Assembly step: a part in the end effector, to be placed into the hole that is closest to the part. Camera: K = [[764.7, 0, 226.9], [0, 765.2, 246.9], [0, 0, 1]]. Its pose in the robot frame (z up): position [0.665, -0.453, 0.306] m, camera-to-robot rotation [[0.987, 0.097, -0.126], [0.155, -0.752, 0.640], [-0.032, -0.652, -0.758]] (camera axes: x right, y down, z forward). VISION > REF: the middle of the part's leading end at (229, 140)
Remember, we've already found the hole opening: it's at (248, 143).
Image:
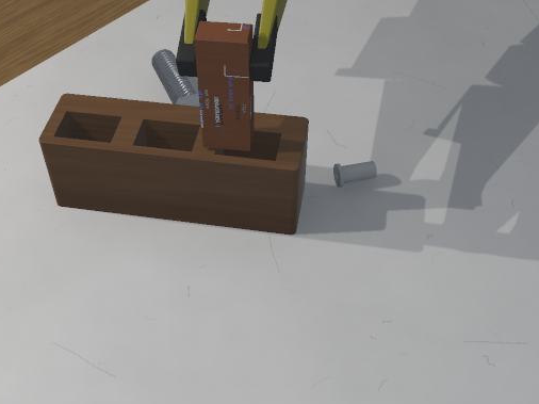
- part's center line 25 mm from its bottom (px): (227, 102)
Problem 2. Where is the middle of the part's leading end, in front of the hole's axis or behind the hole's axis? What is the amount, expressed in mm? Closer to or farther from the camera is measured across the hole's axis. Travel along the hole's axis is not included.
1 mm behind
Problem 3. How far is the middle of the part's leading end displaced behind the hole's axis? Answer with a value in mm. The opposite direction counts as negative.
1
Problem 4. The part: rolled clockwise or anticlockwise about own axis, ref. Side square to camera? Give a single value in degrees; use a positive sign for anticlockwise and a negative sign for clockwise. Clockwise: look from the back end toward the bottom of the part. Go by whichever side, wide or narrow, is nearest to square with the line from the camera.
-10.8
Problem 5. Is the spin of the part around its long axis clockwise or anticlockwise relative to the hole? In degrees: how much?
2.1° anticlockwise
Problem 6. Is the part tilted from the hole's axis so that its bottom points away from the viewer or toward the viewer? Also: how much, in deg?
1.6° away
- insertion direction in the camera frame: [0.03, 0.65, 0.76]
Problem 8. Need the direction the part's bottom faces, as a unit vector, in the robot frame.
[0.00, 0.03, -1.00]
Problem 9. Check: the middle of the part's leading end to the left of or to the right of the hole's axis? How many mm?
10 mm left
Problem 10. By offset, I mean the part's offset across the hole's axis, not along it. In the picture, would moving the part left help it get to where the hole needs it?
No
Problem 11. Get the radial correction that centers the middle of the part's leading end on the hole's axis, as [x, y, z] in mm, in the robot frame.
[9.8, 0.6, 0.0]
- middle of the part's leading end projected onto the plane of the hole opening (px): (229, 142)
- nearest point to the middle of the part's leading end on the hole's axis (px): (248, 141)
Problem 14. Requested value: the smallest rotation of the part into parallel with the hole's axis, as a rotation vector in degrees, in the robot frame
[-2, 0, 0]
